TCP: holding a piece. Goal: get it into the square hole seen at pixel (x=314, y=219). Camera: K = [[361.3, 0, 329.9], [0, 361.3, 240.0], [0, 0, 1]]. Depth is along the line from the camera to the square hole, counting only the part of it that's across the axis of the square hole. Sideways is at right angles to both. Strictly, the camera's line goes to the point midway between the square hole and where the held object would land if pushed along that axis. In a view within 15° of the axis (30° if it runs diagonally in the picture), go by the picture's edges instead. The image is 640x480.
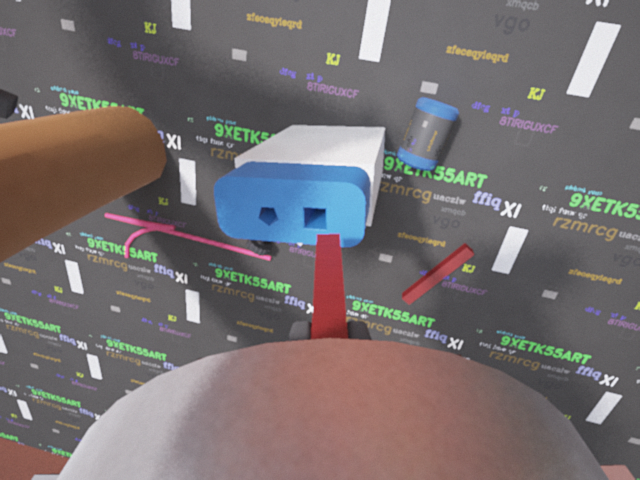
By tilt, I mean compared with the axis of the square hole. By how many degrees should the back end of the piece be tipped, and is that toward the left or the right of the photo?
10°, toward the left.
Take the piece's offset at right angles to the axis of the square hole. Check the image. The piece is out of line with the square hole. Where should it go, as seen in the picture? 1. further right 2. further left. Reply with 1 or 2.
2
